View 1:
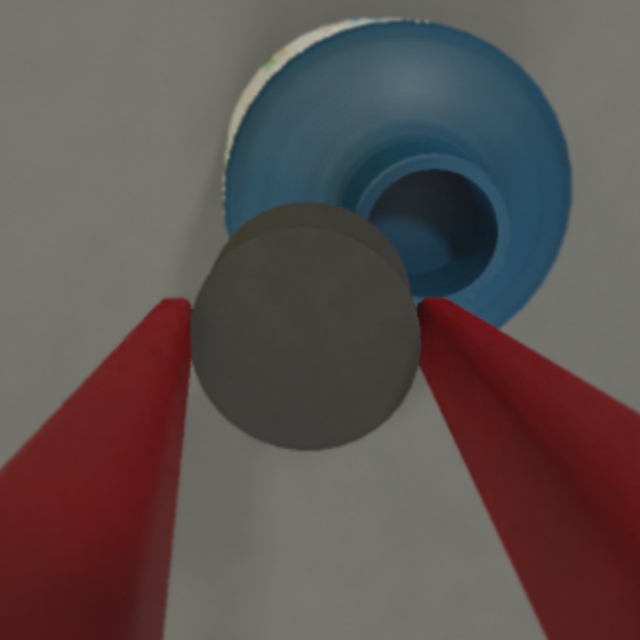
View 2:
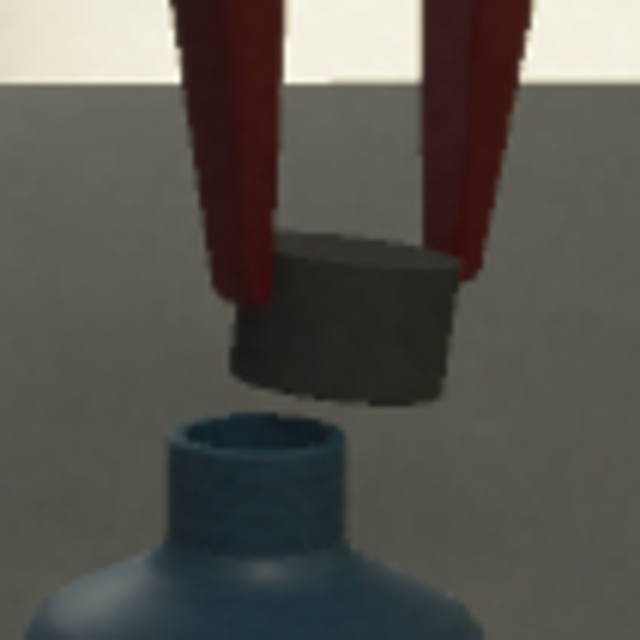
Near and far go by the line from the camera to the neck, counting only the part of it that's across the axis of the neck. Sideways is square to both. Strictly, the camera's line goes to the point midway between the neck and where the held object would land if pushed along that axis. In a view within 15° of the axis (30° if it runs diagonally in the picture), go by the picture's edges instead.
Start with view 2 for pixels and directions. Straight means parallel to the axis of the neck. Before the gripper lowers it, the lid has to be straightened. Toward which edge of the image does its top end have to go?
Left
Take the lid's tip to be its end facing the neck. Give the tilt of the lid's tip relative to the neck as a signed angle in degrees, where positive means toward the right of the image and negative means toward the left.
-6°
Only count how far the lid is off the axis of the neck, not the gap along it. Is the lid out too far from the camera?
Yes
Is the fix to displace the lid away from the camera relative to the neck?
No
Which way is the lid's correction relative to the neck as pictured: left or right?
Left
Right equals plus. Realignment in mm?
-10 mm
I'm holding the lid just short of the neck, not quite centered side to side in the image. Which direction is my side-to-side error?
Rightward.
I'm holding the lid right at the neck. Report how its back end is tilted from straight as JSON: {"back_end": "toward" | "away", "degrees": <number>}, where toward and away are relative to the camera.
{"back_end": "away", "degrees": 3}
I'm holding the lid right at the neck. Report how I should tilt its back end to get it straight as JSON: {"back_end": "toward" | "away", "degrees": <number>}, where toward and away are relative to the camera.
{"back_end": "toward", "degrees": 3}
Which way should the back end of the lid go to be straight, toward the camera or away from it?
Toward the camera, by 3°.
